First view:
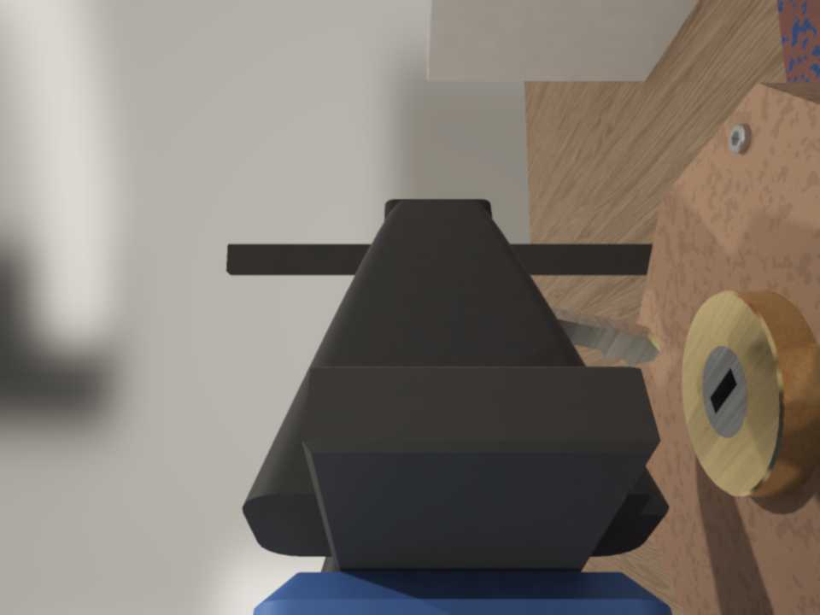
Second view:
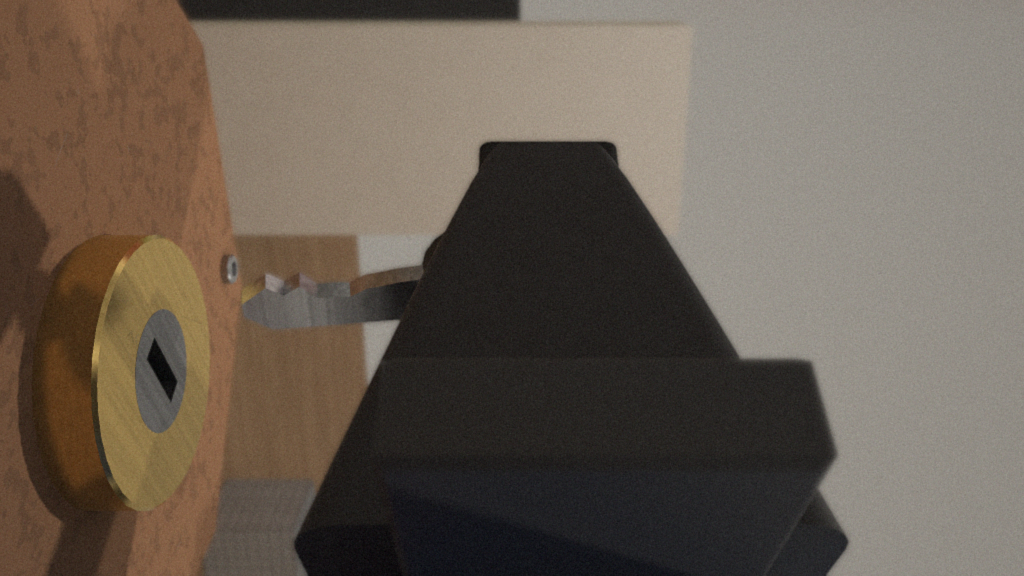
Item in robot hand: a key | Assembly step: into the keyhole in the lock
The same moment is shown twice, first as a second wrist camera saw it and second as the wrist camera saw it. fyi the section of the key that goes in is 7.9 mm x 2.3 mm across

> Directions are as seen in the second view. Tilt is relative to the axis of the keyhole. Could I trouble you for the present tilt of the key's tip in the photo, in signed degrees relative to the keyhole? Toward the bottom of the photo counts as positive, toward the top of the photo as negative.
+4.4°
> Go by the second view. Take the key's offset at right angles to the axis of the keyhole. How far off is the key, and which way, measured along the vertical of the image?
7.7 mm toward the top
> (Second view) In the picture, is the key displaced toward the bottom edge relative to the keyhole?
No
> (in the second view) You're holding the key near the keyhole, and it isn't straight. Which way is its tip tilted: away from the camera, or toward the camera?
toward
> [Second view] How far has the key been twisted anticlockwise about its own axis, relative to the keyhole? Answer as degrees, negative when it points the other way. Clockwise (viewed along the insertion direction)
+0.8
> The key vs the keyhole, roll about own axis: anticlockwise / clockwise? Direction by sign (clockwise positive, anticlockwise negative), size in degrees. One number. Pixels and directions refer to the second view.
-0.8
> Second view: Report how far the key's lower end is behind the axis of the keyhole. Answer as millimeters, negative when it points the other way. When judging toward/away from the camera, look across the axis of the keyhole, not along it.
+4.1
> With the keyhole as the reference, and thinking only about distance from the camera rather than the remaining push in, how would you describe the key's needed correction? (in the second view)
Closer to the camera
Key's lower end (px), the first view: (656, 350)
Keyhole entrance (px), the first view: (723, 391)
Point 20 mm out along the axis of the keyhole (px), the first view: (591, 391)
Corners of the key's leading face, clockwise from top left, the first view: (658, 340), (659, 351), (654, 360), (653, 349)
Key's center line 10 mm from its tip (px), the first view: (595, 337)
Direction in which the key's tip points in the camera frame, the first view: [0.98, 0.20, -0.03]
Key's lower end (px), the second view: (243, 303)
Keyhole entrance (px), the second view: (162, 370)
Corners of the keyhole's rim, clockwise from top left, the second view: (153, 337), (177, 381), (170, 402), (146, 359)
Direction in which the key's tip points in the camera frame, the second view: [-0.98, 0.07, -0.19]
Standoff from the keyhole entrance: 7.6 mm
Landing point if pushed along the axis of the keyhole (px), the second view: (178, 303)
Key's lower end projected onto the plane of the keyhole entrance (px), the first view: (703, 350)
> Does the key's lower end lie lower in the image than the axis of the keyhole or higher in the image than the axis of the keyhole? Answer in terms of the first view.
Higher
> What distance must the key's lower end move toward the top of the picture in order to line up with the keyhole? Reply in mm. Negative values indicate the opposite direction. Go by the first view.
-6.4
